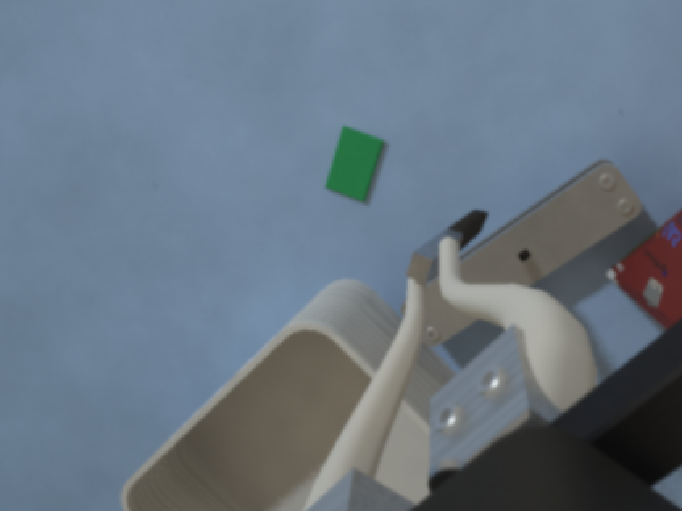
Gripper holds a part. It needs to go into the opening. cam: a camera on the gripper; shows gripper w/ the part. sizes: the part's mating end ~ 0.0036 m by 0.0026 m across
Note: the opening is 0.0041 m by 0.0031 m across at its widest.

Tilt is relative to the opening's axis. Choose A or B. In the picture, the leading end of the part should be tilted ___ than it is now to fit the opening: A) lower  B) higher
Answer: B
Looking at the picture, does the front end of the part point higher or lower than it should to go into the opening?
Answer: lower
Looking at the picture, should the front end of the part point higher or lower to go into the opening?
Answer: higher
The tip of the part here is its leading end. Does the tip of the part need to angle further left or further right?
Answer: Further left
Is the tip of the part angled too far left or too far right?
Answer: Too far right
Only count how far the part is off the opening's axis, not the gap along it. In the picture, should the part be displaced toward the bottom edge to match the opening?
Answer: Yes
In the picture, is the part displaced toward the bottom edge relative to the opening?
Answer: No
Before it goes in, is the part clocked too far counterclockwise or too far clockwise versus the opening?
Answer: counterclockwise
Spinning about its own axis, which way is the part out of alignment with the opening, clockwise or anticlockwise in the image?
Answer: It's out anticlockwise.
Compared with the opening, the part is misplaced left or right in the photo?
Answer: Left
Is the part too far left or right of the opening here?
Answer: left
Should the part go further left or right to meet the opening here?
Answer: right
